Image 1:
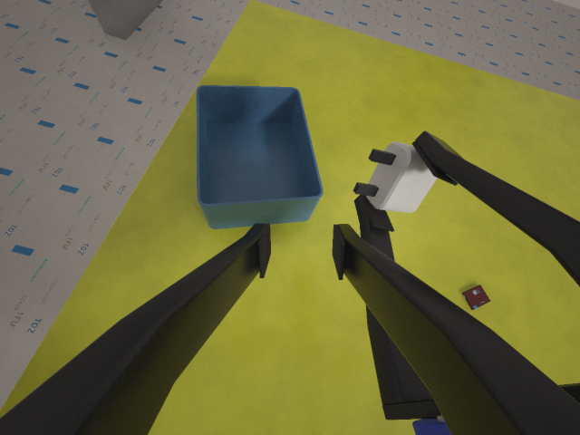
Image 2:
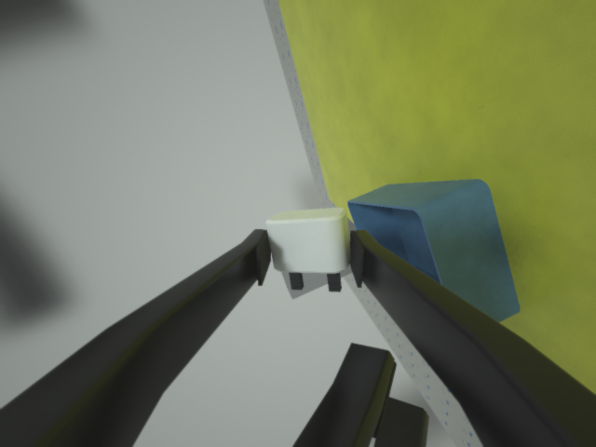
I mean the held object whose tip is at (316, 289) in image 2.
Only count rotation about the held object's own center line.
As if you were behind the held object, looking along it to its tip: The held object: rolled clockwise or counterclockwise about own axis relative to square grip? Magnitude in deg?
17° clockwise
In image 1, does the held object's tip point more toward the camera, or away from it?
Toward
